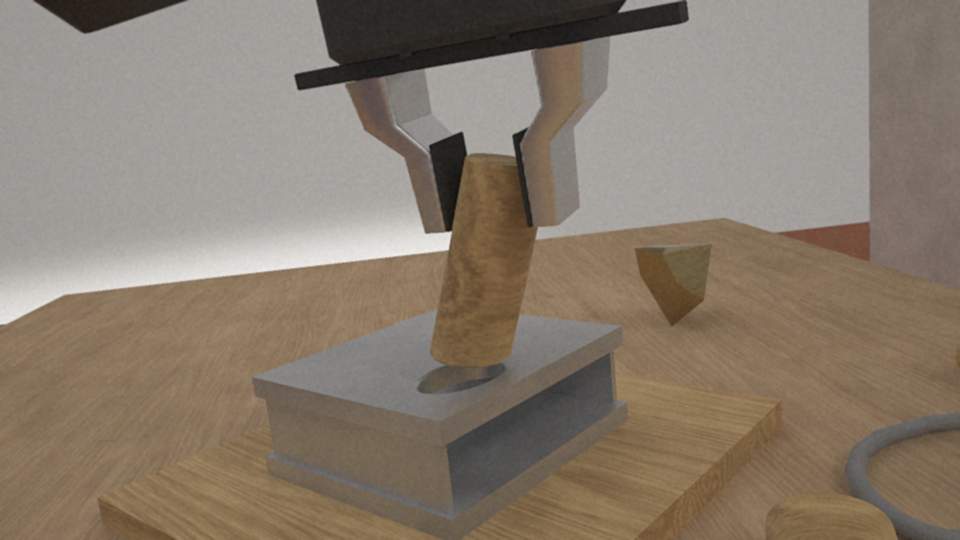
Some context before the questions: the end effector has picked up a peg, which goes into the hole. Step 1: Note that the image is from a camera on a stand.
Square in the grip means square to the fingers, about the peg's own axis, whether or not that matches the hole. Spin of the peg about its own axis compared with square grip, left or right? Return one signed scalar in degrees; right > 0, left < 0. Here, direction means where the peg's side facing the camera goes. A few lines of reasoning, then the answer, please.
Across its lower end, its midline runs from (451, 343) to (491, 365)
Square in the fingers, that would run from (446, 345) to (495, 363)
So it's rolled about 17° left
Final answer: -17
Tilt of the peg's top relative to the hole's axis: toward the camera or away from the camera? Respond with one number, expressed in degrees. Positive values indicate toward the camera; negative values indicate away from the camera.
5
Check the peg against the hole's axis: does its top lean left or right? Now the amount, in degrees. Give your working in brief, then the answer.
Lower end at (470, 354)
50 mm back along its center line: (497, 220)
If it were straight, that would be at (455, 216)
The difference has a component of 40.9 px right
At about 2.91 px/mm, that's 40.9 / 2.91 = 14.1 mm
Its top leans asin(14.1 / 50) = 16° that way, so its lower end points left
Final answer: Right, 16°
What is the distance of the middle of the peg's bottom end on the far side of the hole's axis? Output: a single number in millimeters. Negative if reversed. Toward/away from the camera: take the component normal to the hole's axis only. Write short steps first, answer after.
Lower end at (470, 354), hole at (461, 374)
Gap along the axis ≈ 5.7 mm
Pushed straight in, it lands at (472, 369)
Its miss has a component of 3.8 px away from the camera
Scale that way ≈ 0.9 px/mm
Offset = 3.8 / 0.9 = 4.2 mm
Final answer: 4.2
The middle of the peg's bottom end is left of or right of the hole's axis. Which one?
Right
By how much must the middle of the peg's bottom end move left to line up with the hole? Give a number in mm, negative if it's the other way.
3.9
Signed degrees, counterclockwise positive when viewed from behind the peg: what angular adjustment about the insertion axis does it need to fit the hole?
+4
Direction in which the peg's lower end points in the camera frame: [-0.19, 0.95, 0.26]
